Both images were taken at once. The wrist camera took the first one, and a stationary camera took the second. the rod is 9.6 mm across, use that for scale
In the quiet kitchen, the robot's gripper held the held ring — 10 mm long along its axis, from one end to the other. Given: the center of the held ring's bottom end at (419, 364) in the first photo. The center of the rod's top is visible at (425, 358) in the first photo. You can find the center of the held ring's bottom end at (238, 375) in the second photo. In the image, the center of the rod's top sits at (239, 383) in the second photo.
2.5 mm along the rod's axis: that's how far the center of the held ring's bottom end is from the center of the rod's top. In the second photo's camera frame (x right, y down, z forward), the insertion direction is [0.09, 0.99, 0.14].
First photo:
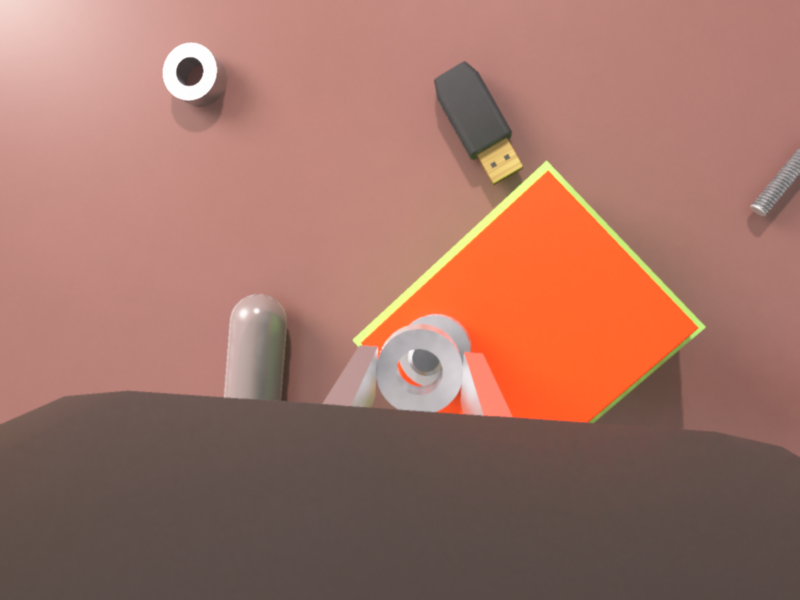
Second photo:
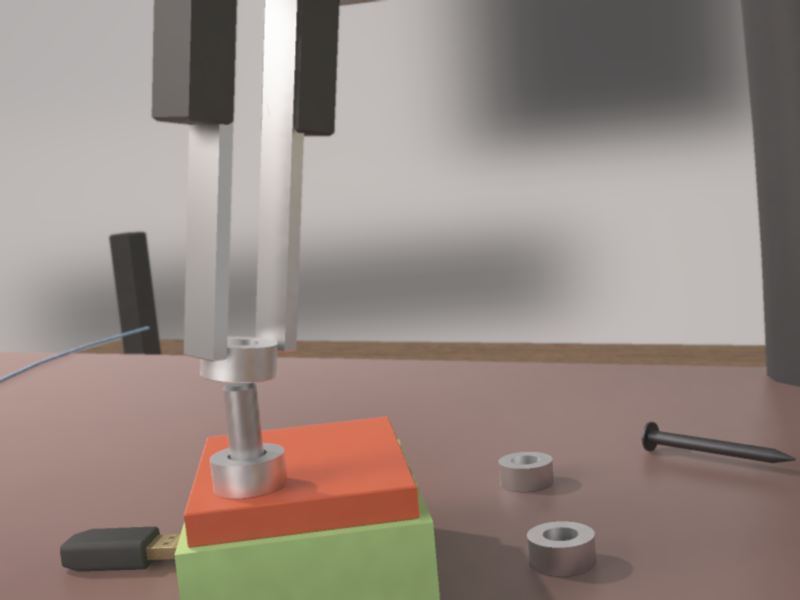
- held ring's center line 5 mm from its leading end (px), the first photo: (419, 368)
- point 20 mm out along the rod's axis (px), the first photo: (416, 366)
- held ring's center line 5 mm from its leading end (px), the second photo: (239, 358)
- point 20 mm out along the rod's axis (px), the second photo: (231, 313)
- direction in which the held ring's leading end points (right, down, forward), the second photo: [-0.05, 0.99, 0.10]
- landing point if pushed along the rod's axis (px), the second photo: (239, 384)
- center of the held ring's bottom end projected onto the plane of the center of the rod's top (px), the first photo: (421, 363)
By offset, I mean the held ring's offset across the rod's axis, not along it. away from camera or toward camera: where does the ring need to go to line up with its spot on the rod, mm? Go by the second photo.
away from camera, 1.9 mm
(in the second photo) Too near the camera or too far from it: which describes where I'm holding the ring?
Too near the camera.
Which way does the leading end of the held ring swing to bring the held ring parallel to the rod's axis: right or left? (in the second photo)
right
